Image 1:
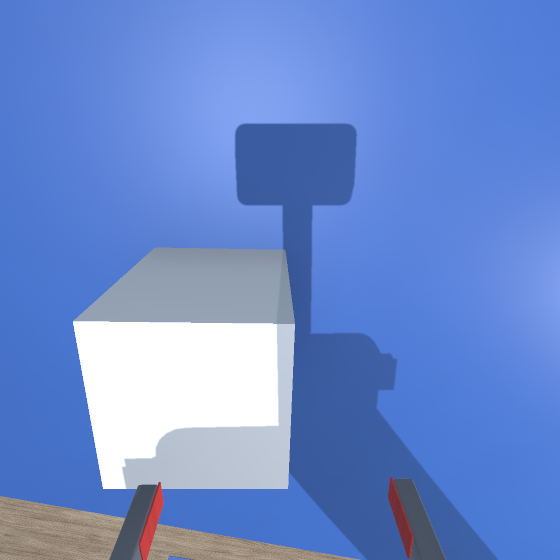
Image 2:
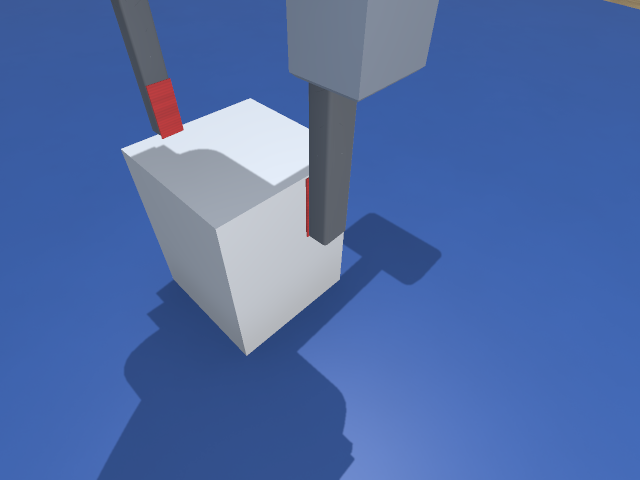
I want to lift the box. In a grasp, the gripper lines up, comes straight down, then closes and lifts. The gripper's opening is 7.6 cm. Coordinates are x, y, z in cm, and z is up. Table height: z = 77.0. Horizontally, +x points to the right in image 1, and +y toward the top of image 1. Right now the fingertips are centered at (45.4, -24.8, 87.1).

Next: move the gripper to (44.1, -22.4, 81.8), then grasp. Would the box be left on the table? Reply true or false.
true

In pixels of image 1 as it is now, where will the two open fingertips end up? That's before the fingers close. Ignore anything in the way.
(161, 347) and (332, 344)

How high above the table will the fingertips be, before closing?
4.8 cm
